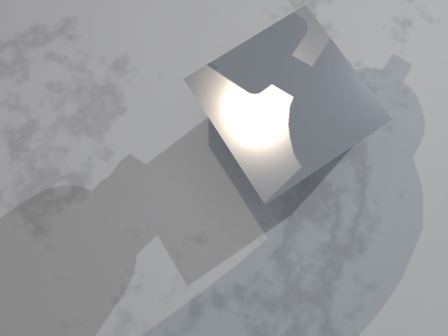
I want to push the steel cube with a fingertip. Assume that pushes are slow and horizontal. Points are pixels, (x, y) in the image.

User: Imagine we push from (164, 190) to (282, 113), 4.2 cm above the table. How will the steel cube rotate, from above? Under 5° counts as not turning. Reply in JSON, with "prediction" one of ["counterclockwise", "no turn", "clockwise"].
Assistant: {"prediction": "no turn"}
